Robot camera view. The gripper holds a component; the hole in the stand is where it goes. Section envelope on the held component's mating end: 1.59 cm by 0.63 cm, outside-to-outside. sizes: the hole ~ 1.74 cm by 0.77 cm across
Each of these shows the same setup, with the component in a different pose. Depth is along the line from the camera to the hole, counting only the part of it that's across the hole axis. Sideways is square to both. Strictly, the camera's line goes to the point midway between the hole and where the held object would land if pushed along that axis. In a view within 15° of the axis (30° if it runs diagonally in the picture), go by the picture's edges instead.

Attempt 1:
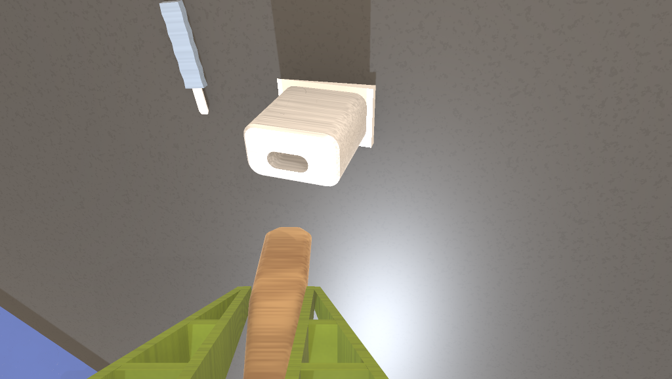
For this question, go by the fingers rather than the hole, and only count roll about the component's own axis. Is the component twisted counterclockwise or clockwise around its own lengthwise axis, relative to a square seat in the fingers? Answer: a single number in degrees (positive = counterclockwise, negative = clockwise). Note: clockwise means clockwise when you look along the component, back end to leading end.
0
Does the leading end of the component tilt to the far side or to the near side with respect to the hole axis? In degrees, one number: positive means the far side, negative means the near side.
15
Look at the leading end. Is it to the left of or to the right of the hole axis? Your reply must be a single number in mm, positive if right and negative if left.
15.3

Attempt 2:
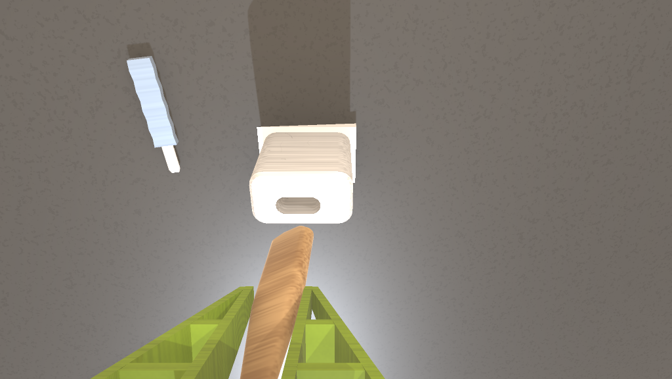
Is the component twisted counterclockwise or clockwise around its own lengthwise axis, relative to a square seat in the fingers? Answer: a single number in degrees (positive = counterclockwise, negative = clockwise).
28
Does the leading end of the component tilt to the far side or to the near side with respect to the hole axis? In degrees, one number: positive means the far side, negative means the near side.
1
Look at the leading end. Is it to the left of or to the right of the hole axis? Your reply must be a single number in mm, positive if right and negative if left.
0.0

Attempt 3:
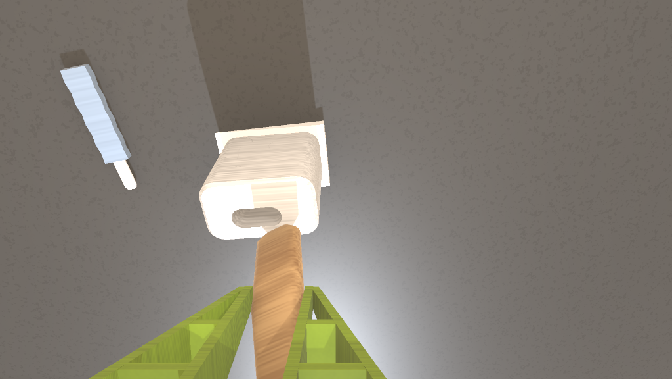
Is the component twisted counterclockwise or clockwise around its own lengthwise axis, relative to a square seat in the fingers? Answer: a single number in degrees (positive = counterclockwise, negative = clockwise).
25
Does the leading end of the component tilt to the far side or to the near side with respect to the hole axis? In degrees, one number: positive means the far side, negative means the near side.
2
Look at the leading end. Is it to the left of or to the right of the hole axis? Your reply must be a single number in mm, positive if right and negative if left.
8.6

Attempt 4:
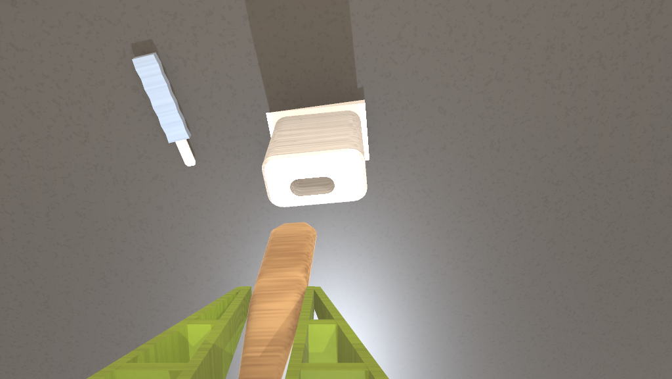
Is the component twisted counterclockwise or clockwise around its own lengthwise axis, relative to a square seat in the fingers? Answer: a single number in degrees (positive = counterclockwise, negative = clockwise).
7
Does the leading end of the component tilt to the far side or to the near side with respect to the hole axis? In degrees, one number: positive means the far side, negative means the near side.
-2
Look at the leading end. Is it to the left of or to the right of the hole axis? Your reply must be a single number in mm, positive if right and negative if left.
-4.3

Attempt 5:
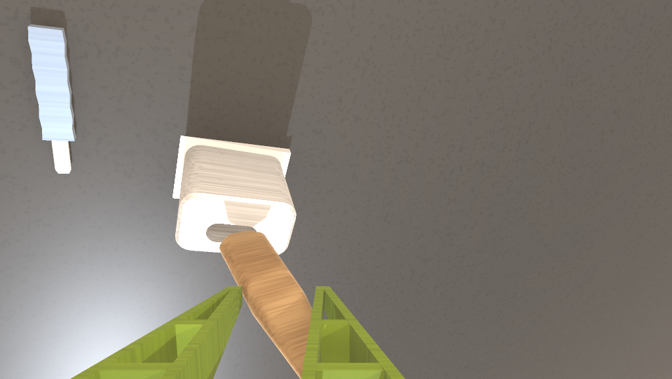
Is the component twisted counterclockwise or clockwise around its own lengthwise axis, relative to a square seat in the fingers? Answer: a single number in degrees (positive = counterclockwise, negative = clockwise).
-6
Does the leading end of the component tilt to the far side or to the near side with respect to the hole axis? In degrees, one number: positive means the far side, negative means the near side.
0
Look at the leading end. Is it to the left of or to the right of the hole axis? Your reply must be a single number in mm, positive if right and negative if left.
2.3

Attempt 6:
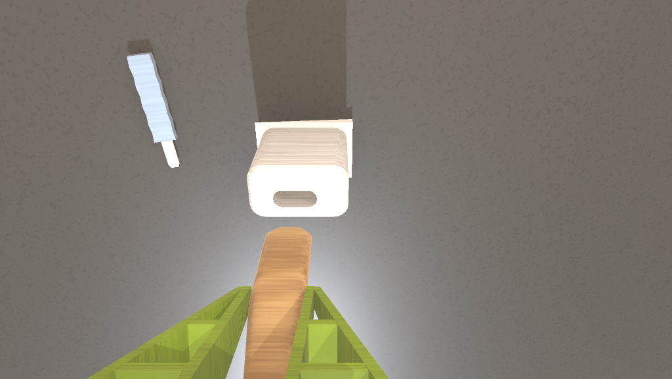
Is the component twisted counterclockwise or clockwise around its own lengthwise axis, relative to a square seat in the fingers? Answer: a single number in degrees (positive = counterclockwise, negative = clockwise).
0
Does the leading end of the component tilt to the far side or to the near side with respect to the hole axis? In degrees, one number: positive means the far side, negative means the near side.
0
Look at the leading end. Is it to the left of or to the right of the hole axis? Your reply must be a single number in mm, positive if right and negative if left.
0.0
